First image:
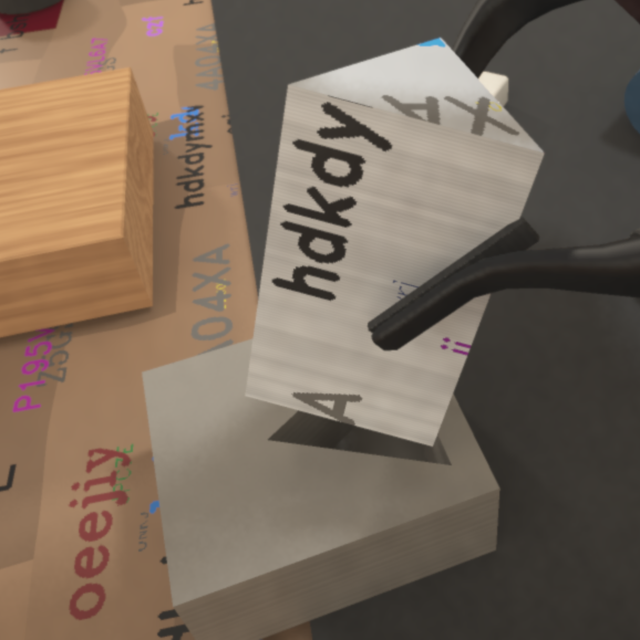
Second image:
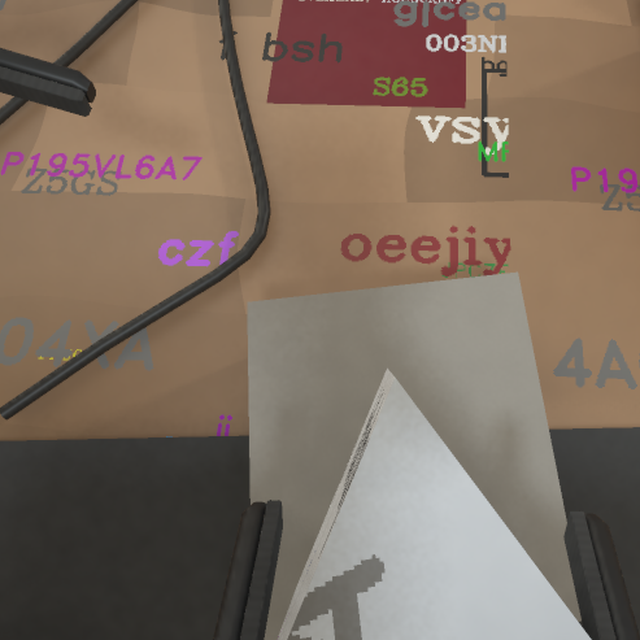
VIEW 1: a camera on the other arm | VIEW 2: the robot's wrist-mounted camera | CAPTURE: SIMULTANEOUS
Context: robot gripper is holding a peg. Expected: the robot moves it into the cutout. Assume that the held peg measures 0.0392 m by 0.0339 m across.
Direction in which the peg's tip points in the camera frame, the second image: [-0.03, 0.16, 0.99]
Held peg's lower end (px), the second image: [403, 500]

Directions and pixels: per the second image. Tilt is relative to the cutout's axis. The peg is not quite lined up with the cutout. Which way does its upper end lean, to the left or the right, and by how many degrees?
To the right, 3°
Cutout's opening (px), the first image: [368, 406]
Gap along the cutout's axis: 11.2 mm
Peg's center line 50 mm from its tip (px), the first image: [399, 188]
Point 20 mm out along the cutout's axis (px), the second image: [404, 514]
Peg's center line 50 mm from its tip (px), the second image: [418, 591]
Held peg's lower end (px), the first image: [350, 381]
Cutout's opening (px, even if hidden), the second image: [406, 525]

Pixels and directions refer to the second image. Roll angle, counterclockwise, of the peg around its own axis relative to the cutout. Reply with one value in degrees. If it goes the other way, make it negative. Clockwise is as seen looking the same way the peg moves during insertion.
1
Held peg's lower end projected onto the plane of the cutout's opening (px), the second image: [404, 507]

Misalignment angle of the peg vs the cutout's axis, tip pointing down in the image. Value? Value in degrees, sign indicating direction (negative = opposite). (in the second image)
-17

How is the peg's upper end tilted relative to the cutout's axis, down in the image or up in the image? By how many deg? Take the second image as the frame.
Down, 17°

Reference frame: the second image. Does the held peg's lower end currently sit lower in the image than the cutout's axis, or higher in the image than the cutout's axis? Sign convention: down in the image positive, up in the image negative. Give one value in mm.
-3.1

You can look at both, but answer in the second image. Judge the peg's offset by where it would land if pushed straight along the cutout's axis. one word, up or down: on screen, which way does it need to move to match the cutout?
down
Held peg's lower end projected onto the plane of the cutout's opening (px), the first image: [355, 410]
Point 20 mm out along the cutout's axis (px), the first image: [360, 351]
